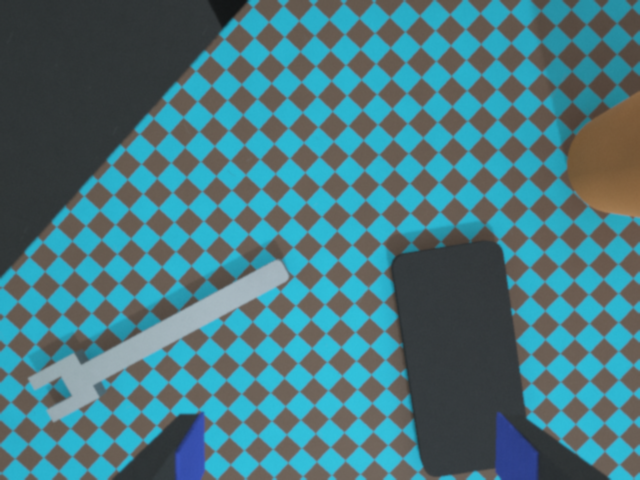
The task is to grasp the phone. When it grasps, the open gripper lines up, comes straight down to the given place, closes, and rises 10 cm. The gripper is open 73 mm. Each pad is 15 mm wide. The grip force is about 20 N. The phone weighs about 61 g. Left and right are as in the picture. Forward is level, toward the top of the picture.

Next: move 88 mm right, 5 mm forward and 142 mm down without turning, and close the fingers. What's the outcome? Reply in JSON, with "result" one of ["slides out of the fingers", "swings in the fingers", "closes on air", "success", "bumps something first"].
{"result": "bumps something first"}

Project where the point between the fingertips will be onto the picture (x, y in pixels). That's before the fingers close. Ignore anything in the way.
[476, 304]

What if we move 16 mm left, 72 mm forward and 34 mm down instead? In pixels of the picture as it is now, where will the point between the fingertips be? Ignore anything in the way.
[294, 171]

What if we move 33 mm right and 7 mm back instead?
[480, 468]

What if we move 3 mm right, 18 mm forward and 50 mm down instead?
[348, 320]

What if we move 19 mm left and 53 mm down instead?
[291, 364]

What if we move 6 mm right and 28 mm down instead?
[362, 393]

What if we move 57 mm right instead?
[576, 440]

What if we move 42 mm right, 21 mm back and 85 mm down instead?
[424, 383]
